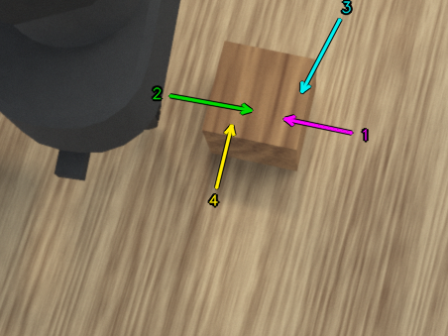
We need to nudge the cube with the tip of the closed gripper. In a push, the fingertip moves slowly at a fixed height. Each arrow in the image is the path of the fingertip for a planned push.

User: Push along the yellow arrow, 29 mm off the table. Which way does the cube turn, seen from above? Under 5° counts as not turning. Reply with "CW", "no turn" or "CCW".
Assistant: CW
